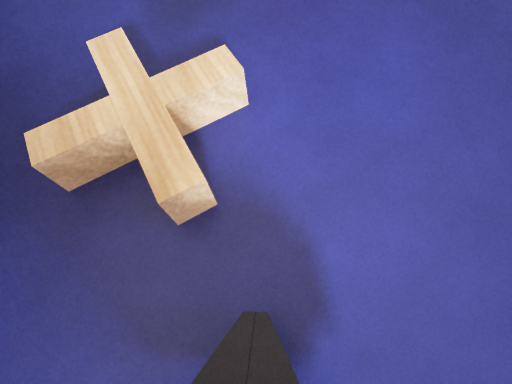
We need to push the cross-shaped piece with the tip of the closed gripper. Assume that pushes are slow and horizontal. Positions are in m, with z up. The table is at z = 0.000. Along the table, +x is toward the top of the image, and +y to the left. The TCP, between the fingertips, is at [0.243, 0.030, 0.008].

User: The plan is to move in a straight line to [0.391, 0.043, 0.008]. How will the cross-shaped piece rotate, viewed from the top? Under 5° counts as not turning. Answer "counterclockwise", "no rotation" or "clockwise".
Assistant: counterclockwise

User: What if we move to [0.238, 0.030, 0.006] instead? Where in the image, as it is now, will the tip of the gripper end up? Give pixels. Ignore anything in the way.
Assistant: [256, 335]
